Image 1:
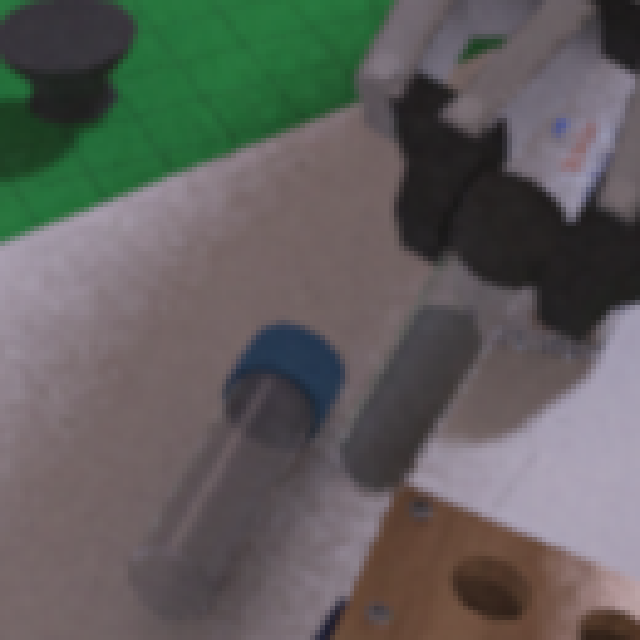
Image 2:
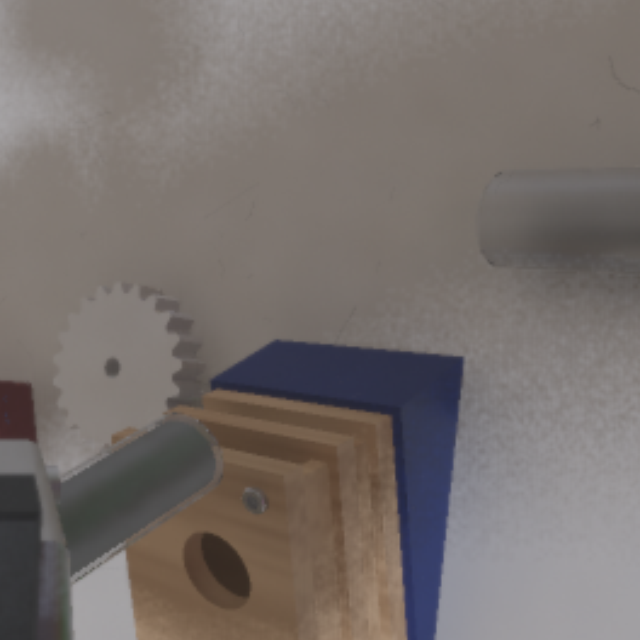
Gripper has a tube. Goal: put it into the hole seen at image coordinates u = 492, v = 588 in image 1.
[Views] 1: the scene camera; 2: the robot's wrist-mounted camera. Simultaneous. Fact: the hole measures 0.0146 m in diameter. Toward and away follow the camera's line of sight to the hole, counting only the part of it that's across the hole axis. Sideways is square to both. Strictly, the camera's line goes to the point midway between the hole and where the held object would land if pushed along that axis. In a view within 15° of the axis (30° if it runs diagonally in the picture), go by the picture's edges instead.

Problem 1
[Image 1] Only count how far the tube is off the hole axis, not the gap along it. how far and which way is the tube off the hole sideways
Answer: 27.4 mm left

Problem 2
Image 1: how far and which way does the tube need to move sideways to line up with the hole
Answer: 27.4 mm right

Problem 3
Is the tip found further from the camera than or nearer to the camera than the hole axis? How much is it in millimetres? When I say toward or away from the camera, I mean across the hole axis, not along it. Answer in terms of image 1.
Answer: further, 5.0 mm

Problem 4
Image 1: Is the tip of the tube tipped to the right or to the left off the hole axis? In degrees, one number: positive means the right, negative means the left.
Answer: -6

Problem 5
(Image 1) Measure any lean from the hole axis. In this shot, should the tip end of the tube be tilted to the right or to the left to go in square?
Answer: It should be tilted to the right.

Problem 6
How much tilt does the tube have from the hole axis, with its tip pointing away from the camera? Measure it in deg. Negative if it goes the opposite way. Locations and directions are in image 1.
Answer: +1
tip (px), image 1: (368, 469)
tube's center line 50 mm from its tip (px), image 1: (483, 272)
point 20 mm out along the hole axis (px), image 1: (528, 509)
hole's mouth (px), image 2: (215, 570)
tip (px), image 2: (191, 449)
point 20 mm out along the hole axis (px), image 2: (141, 616)
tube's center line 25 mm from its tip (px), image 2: (84, 517)
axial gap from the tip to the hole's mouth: 9.3 mm
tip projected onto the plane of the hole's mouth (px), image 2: (226, 432)
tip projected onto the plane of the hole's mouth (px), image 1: (353, 506)
